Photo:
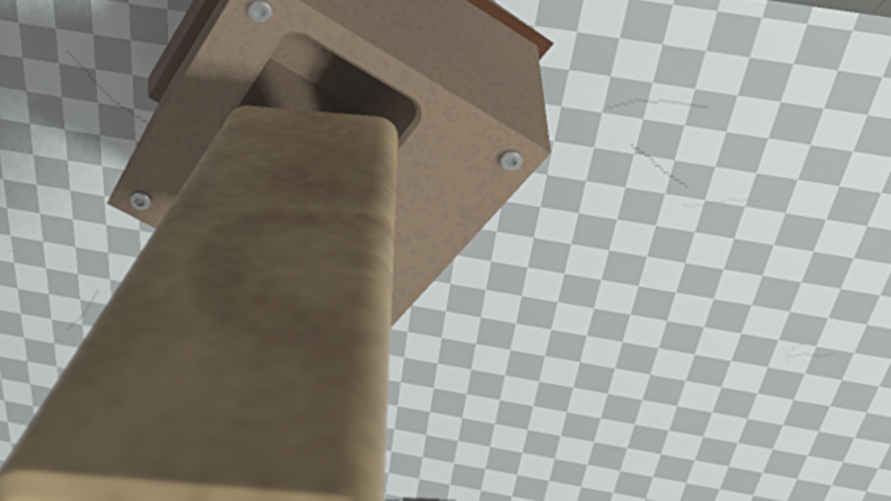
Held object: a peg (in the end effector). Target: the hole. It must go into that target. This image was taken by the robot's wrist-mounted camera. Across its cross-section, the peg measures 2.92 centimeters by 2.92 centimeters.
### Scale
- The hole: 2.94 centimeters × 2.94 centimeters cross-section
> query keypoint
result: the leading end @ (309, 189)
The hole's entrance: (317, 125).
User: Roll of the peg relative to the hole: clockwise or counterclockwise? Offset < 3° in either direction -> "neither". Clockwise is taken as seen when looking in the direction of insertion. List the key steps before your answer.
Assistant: Across its leading end, its midline runs from (232, 183) to (385, 196)
Matched to the hole, that would run from (243, 149) to (373, 229)
So it's rolled about 29° counterclockwise
Final answer: counterclockwise
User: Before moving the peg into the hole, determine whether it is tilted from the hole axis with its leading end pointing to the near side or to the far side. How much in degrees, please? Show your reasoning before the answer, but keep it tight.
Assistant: If it were straight, the peg would be seen about 37° from end-on
It's seen about 21° from end-on
Its rear end leans 37 - 21 = 16° to the near side, so its leading end points to the far side
Final answer: 16° to the far side
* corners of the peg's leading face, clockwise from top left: (235, 109), (391, 122), (379, 266), (230, 253)
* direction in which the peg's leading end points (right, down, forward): [0.02, -0.30, 0.95]
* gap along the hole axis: 20.3 mm
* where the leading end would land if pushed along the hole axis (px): (323, 127)
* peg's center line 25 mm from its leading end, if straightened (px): (286, 285)
